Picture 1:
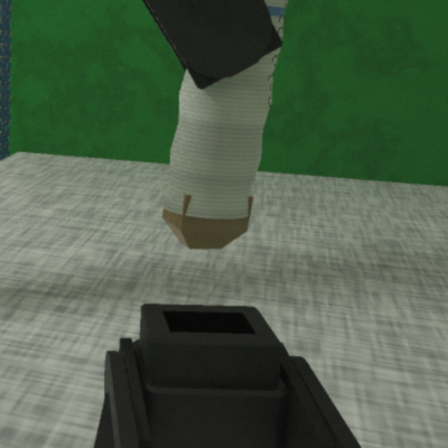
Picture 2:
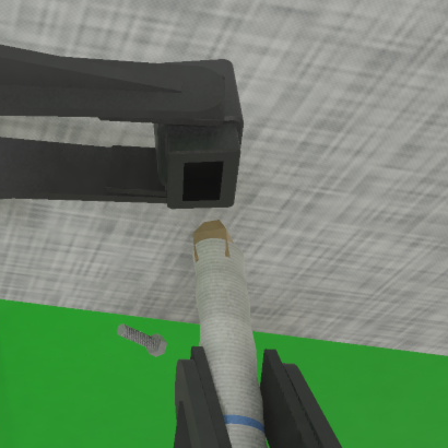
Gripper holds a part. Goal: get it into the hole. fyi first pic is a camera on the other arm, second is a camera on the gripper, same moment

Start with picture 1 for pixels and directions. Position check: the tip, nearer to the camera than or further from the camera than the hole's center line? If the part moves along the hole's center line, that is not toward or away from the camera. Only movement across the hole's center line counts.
Further
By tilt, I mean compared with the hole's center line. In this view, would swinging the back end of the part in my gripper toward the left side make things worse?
No
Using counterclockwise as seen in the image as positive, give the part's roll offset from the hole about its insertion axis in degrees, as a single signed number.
18
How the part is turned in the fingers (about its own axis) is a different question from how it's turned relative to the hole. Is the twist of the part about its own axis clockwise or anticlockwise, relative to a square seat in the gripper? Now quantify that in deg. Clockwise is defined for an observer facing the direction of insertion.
24° anticlockwise
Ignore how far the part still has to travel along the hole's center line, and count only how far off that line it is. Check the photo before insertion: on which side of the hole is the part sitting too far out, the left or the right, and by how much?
The left, 1.8 mm
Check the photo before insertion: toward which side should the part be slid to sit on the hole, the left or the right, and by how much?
The right, 1.8 mm
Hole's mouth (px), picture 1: x=207, y=322
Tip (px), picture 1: x=200, y=245
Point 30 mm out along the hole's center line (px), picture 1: x=220, y=128
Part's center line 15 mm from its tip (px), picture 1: x=216, y=149
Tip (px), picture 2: x=215, y=227
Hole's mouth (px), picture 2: x=202, y=181
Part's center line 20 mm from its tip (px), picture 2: x=226, y=332
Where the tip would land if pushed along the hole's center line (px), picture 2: x=208, y=176
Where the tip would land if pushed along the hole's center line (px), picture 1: x=195, y=318
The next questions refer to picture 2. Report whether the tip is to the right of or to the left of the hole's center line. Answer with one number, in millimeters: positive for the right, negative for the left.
1.3
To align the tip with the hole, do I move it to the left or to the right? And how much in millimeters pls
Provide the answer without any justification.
1.3 mm left
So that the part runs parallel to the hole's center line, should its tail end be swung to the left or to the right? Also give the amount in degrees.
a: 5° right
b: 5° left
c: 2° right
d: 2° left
c
